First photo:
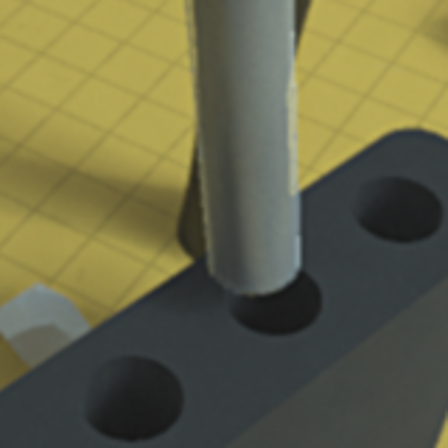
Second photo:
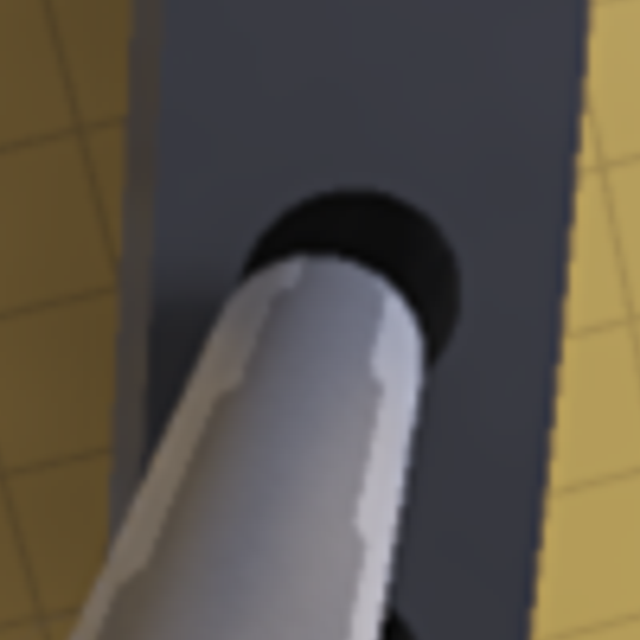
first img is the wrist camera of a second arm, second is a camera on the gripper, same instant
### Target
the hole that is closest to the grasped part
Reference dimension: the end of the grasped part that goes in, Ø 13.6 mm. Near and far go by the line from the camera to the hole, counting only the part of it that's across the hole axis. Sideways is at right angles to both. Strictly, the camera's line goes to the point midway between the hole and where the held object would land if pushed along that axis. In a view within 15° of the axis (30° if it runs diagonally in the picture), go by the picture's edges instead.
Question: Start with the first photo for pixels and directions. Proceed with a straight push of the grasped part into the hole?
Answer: Not yet. Swing the grasped part's rear end 8.4° right and 6.9° to the near side, pivoting on its leading end. Move the grasped part 3.4 mm right. Then guide it straight in.
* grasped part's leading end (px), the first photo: [254, 267]
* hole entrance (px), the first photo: [273, 297]
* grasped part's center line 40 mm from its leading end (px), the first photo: [240, 31]
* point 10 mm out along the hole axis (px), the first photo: [279, 253]
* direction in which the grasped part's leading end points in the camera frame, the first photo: [0.11, 0.72, 0.68]
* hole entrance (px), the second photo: [350, 297]
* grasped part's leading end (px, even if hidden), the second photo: [317, 354]
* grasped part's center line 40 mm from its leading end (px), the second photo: [242, 598]
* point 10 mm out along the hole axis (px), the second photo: [368, 343]
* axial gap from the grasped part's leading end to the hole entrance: 6.1 mm
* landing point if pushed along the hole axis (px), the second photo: [308, 326]
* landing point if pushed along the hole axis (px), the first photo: [251, 293]
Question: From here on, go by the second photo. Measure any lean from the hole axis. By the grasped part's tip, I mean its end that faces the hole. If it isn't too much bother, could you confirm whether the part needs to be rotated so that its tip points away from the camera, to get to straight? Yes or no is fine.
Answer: No
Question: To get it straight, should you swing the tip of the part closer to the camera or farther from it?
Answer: closer
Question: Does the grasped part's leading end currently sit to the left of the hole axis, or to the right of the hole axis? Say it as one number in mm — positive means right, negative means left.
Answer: -3.3
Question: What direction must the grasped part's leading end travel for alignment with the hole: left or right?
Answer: right
